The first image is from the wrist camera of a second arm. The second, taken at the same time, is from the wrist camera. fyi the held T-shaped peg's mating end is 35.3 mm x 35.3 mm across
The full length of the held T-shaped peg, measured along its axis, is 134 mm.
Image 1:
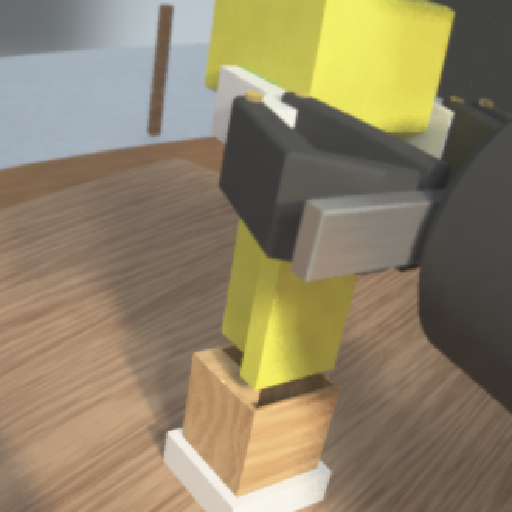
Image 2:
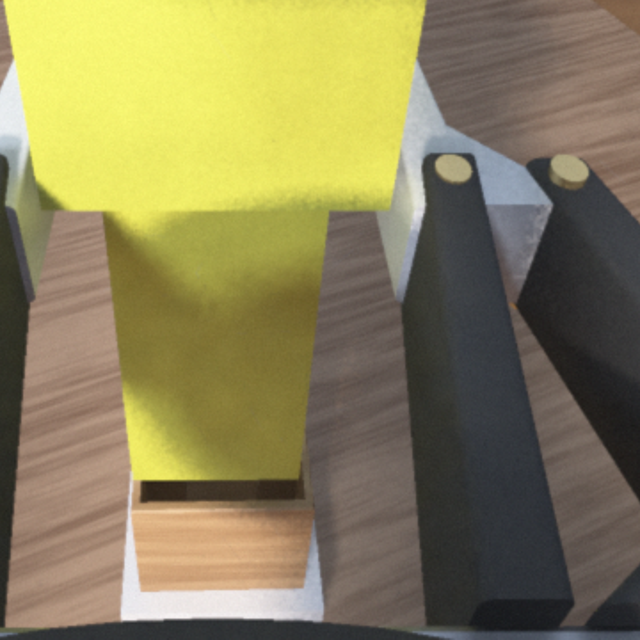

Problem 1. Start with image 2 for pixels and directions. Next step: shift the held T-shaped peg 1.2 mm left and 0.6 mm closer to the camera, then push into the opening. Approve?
Not yet. That move goes the wrong way. Move the held T-shaped peg 1.2 mm right and 0.6 mm closer to the camera. Then slide it straight in.
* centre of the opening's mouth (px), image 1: (267, 369)
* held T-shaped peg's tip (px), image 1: (266, 355)
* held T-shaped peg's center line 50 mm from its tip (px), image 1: (291, 231)
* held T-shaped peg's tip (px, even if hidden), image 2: (215, 398)
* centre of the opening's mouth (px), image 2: (220, 415)
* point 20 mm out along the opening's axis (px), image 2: (221, 367)
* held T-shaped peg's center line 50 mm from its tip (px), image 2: (215, 260)
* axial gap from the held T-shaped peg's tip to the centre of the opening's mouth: 6.2 mm
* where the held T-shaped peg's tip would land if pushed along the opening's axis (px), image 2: (215, 413)
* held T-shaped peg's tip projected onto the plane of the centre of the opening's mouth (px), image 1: (263, 368)
